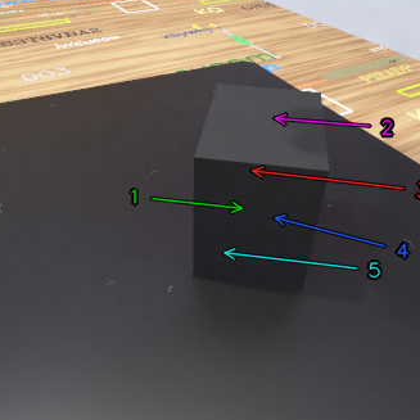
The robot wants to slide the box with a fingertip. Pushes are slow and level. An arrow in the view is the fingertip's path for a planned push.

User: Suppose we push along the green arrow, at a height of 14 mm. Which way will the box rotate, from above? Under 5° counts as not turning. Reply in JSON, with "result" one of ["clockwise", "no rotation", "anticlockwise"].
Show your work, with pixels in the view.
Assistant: The push goes from (151, 198) to (242, 208).
In the view, it goes mostly right.
The center of mass is at (258, 182). Projected to the push's height, it's at (255, 209).
The push's line passes through the center of mass.
Pushing right, through the center of mass, slides it with almost no turn.
Answer: {"result": "no rotation"}
